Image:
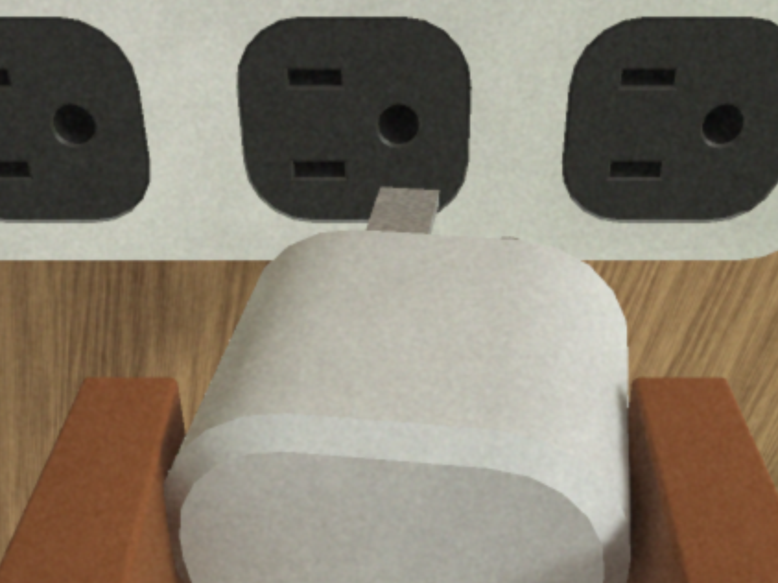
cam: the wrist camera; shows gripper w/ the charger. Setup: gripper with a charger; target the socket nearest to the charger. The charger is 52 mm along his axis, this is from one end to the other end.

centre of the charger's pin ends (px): x=456, y=251
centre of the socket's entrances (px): x=355, y=125
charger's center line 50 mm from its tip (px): x=392, y=545
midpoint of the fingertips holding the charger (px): x=404, y=461
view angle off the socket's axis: 24 deg
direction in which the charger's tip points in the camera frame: [0.13, -0.64, 0.76]
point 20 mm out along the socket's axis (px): x=350, y=194
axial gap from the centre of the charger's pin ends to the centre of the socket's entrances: 37.8 mm
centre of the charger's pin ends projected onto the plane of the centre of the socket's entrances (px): x=447, y=109

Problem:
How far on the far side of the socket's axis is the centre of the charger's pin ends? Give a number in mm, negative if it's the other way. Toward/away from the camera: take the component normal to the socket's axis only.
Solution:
-2.3

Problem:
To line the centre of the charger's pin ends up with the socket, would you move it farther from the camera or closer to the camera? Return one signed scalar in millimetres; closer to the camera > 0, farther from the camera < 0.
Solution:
-2.3

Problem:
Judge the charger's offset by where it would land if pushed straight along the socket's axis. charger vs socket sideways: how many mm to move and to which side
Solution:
12.3 mm, left

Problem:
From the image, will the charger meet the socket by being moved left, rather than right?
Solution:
Yes

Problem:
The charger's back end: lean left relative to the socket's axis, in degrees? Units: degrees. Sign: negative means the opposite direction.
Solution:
8
